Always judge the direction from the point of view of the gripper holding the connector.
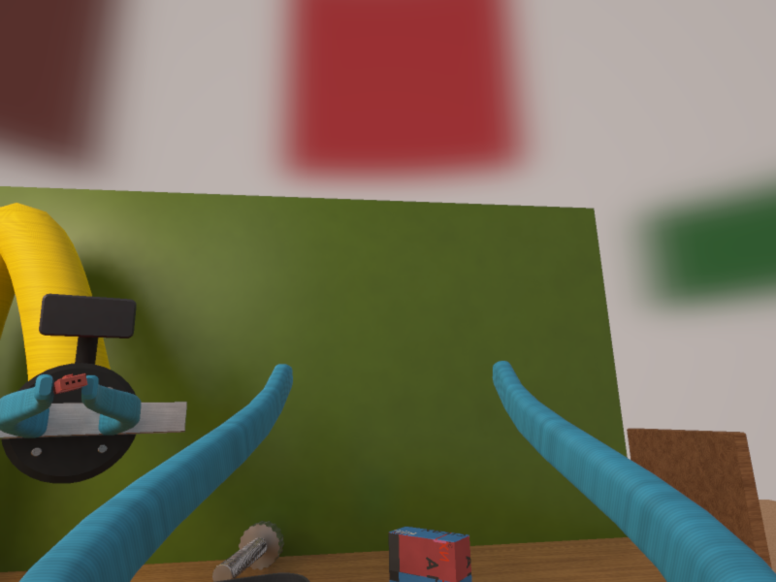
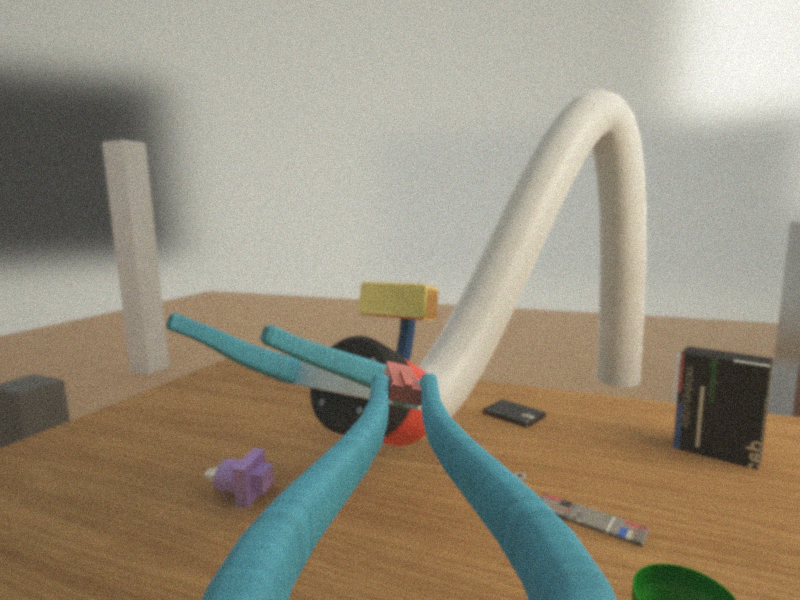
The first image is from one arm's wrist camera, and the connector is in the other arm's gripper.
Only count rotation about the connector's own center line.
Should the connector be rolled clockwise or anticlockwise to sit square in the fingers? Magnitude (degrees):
16° anticlockwise

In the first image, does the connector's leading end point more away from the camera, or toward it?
Toward

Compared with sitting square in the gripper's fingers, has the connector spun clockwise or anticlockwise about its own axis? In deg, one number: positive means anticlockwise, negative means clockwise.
-16
